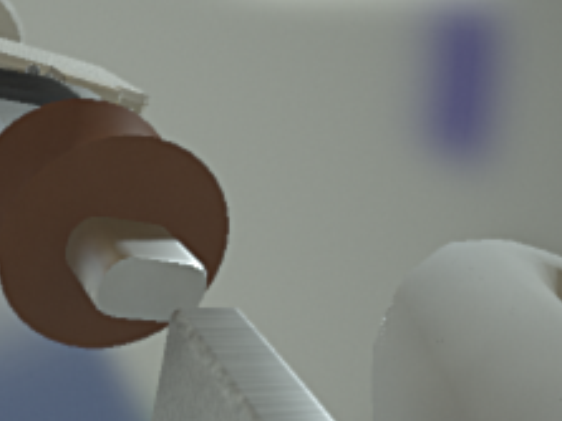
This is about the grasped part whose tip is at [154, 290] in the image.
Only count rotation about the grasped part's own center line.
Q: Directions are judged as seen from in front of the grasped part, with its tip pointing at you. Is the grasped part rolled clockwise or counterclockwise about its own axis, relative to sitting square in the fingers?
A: counterclockwise

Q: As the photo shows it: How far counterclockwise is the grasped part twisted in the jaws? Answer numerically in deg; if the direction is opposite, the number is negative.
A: 4.3

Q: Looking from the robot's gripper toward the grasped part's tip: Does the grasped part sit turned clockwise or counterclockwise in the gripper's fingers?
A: clockwise

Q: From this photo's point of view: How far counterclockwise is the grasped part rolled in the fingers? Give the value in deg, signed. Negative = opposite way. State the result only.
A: 4.3
